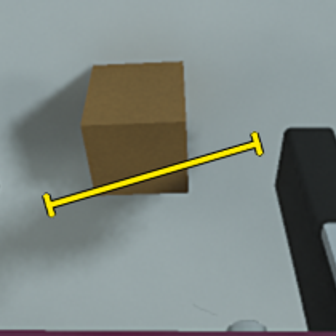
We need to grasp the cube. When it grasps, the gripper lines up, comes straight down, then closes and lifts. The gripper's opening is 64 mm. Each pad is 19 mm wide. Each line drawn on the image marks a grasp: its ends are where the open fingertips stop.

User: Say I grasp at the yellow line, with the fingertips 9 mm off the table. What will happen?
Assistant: A finger catches its edge, and pushes it aside.
